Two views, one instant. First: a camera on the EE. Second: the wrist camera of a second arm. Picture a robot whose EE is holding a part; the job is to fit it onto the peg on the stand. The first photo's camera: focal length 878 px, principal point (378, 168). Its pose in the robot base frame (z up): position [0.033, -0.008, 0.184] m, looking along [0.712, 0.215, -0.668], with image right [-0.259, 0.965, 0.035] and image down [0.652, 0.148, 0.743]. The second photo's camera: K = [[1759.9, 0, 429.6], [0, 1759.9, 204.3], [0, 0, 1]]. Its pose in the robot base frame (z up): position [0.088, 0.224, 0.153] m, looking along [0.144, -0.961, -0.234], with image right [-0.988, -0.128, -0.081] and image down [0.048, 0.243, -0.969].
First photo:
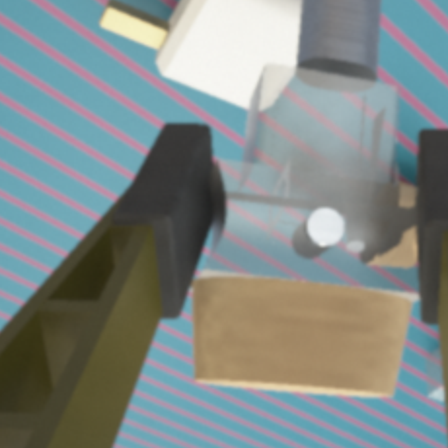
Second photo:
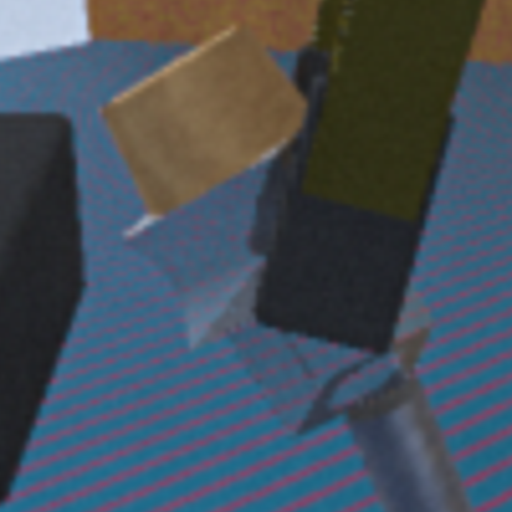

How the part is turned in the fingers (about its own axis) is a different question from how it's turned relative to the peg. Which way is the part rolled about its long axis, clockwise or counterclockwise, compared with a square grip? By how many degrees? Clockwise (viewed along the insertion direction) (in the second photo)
Clockwise, 16.1°

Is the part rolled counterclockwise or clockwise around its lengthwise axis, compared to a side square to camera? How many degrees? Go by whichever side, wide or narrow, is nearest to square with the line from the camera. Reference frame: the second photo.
Clockwise, 20.4°

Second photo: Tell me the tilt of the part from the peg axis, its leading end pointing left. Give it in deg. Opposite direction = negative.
-8.7

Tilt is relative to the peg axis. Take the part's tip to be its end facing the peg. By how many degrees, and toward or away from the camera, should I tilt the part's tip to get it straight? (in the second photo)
1.7 degrees, away from the camera.

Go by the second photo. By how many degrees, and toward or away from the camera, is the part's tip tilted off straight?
1.7 degrees, toward the camera.

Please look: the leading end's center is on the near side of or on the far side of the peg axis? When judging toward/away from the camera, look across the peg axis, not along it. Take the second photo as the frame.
Far side

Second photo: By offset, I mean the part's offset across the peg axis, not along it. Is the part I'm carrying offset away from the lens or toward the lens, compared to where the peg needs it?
It's offset away from the lens.
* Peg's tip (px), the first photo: (336, 75)
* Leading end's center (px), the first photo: (322, 92)
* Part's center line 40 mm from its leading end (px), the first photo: (299, 340)
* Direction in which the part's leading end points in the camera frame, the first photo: [0.07, -0.95, 0.29]
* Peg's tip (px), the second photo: (383, 399)
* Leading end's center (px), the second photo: (366, 379)
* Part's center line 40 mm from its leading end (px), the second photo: (204, 114)
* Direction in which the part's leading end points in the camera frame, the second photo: [0.50, 0.85, 0.16]
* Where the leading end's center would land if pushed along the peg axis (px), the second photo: (374, 398)
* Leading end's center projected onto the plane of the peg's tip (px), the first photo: (323, 78)
